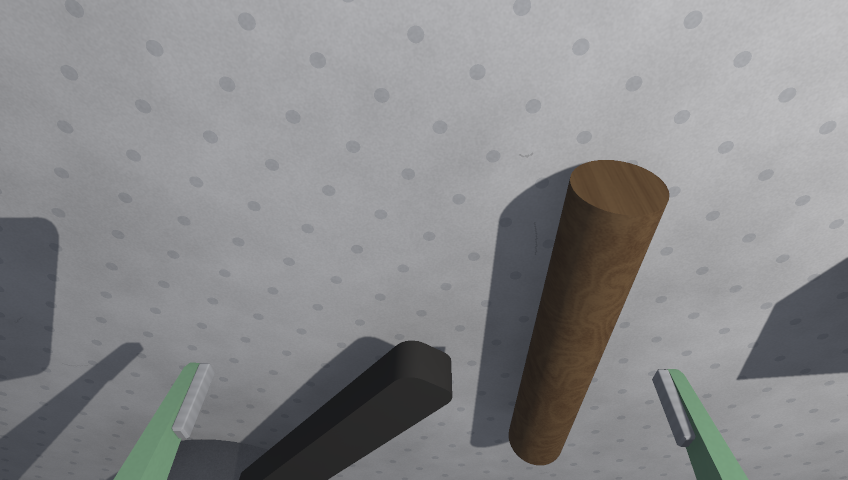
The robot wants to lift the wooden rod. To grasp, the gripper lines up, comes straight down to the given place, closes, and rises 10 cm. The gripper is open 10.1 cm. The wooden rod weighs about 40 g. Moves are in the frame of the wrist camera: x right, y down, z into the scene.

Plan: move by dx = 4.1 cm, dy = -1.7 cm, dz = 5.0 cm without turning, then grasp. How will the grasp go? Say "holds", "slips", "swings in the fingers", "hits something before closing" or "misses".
holds
